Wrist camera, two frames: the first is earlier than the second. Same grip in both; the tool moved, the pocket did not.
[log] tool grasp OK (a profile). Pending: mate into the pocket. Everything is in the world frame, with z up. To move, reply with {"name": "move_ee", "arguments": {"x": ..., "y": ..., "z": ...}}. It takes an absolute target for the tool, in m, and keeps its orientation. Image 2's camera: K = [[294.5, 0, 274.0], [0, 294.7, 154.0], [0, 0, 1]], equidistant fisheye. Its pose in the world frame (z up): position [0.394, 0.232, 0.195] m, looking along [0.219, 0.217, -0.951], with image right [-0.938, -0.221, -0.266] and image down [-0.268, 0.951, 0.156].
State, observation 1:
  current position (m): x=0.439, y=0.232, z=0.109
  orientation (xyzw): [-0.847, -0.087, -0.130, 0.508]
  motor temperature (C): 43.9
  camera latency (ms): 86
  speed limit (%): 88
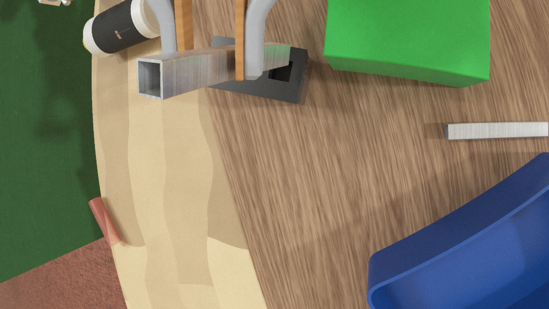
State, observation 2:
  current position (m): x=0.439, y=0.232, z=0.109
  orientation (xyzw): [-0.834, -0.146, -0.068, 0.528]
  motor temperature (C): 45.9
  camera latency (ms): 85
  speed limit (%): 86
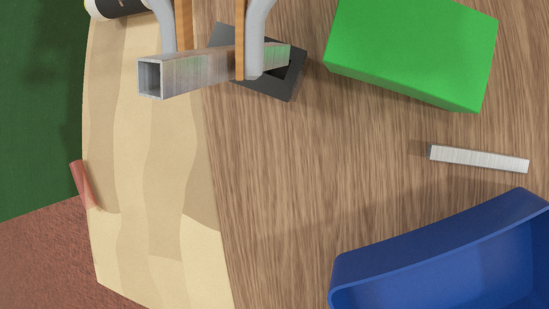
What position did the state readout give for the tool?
x=0.439, y=0.232, z=0.109
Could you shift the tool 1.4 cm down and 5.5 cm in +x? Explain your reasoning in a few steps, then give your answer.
Now at x=0.439, y=0.232, z=0.109
Move by x=0.055, y=0.000, z=-0.014
x: 0.439 + 0.055 = 0.494
y: 0.232 + 0.000 = 0.232
z: 0.109 - 0.014 = 0.095
=> {"name": "move_ee", "arguments": {"x": 0.494, "y": 0.232, "z": 0.095}}
